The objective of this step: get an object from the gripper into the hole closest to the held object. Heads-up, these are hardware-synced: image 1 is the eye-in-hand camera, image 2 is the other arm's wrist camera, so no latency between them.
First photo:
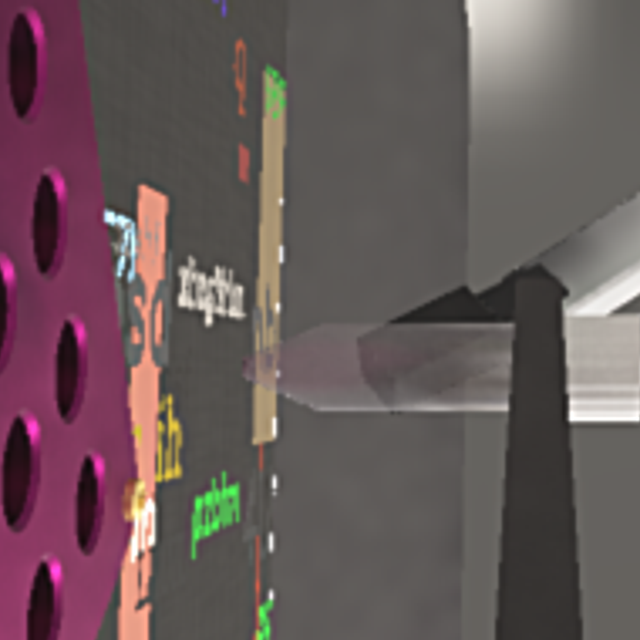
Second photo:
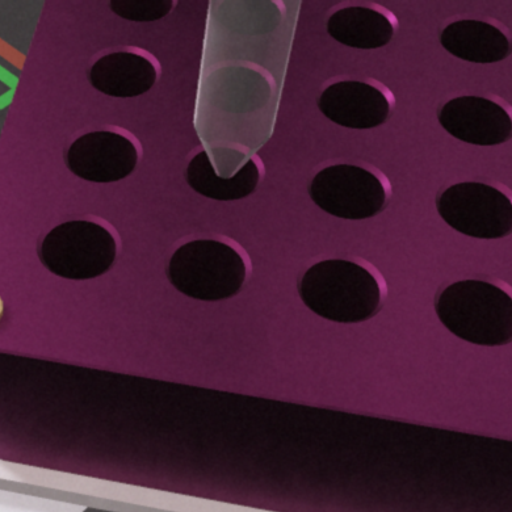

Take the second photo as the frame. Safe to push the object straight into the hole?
Yes. It's lined up and straight, so push it straight in.
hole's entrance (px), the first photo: [71, 368]
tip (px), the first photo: [244, 367]
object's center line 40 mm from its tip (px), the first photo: [625, 367]
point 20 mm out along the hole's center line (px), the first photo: [262, 368]
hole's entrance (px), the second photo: [207, 265]
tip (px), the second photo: [225, 171]
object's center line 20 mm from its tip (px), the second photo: [248, 37]
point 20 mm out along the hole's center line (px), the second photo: [225, 161]
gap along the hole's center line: 18.2 mm
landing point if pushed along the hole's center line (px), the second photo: [208, 265]
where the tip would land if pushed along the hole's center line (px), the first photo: [71, 367]
